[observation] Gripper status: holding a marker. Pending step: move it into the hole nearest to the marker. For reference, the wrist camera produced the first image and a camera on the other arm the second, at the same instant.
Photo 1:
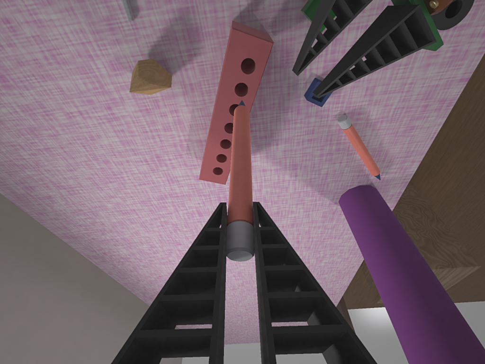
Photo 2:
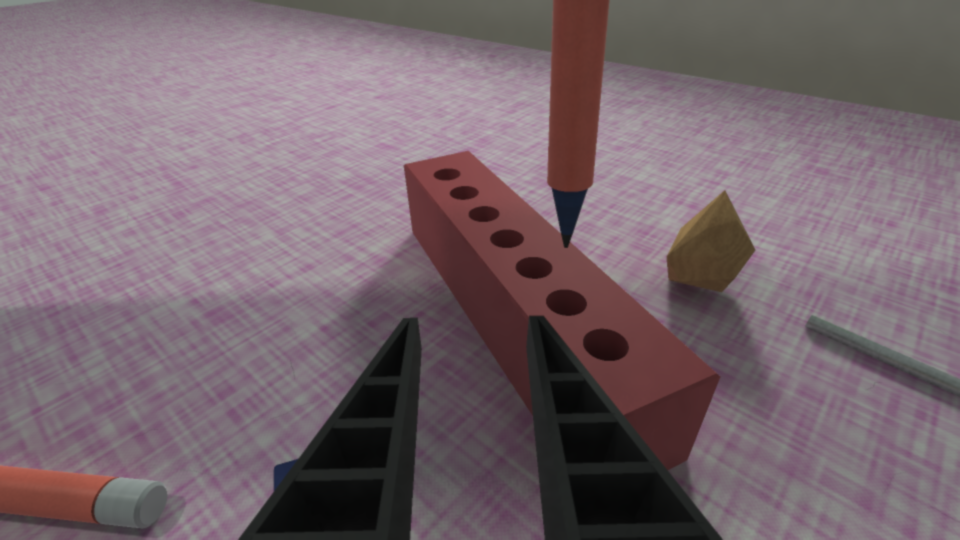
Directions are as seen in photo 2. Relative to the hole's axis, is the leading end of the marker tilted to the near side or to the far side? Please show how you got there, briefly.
If it were straight, the marker would be seen about 56° from end-on
It's seen about 59° from end-on
Its rear end leans 59 - 56 = 3° to the far side, so its leading end points to the near side
Answer: Near side
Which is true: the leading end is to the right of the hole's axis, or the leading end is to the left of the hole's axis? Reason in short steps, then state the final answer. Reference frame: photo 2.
Leading end at (566, 247), hole at (566, 302)
Gap along the axis ≈ 19.9 mm
Pushed straight in, it lands at (561, 299)
Its miss has a component of 5.3 px left
Scale that way ≈ 3.23 px/mm
Offset = 5.3 / 3.23 = 1.6 mm
Answer: Left
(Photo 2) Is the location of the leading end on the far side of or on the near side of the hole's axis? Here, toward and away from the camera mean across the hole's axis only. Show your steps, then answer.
Photo 2: leading end at (566, 247), hole at (566, 302)
Photo 1: leading end at (241, 100), hole at (241, 89)
Let g be the gap along the axis, d the offset away from photo 2's camera, and s the offset to the right in photo 2
s ≈ -1.7 mm
In photo 2 it looks 15.9 mm out along the axis: 0.76 g + 0.65 d = 15.9
In photo 1 it looks 0.0 mm across the axis (right is positive): -0.82 d - 0.57 s = 0.0
Solving: g = 19.9 mm, d = 1.2 mm
Answer: Far side
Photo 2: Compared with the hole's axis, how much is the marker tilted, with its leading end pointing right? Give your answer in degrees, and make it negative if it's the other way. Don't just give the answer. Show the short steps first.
Leading end at (566, 247)
50 mm back along its center line: (577, 64)
If it were straight, that would be at (582, 67)
The difference has a component of 5.7 px left
At about 4.37 px/mm, that's 5.7 / 4.37 = 1.3 mm
Its rear end leans asin(1.3 / 50) = 1° that way, so its leading end points right
Answer: 1
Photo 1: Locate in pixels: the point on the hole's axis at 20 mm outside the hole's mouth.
(241, 98)
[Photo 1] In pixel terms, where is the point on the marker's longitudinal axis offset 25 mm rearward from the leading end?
(241, 115)
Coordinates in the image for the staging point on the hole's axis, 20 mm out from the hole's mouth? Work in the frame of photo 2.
(571, 249)
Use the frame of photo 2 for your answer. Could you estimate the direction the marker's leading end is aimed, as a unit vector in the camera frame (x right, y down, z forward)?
[0.04, 0.83, 0.55]
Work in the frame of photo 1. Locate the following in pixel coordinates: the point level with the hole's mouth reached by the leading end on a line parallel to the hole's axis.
(241, 92)
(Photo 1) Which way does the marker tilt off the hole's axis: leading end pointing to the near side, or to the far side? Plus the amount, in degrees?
3 deg to the near side
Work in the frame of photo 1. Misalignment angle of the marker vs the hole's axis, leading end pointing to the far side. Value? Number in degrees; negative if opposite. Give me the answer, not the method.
-3
